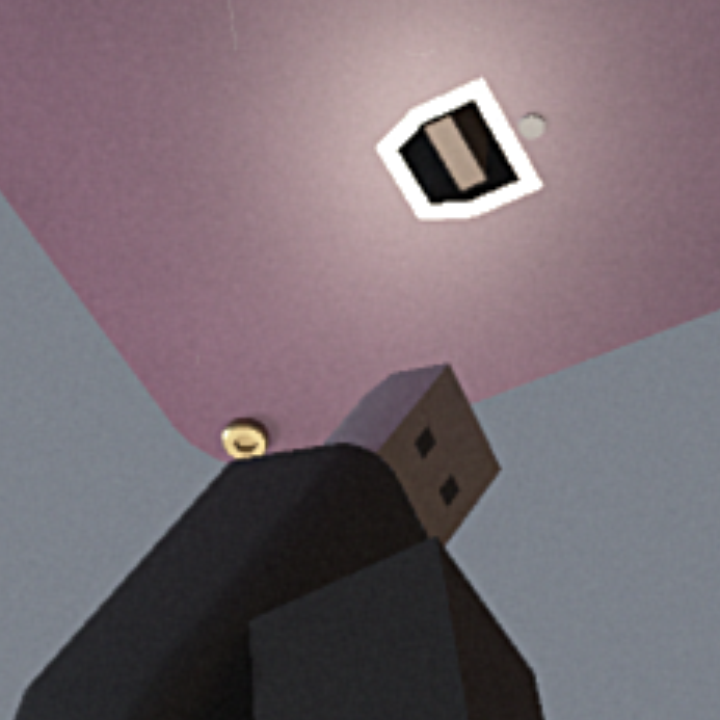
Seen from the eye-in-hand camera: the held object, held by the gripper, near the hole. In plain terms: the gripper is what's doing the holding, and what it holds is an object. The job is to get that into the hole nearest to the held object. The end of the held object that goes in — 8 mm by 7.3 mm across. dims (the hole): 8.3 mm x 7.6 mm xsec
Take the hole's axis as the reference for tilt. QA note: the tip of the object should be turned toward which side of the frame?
Left
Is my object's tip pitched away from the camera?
No.
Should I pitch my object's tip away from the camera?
Yes.
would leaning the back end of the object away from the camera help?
no
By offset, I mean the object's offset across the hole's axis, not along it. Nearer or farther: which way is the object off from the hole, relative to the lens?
Nearer
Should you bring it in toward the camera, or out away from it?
Out away from it
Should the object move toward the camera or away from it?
away
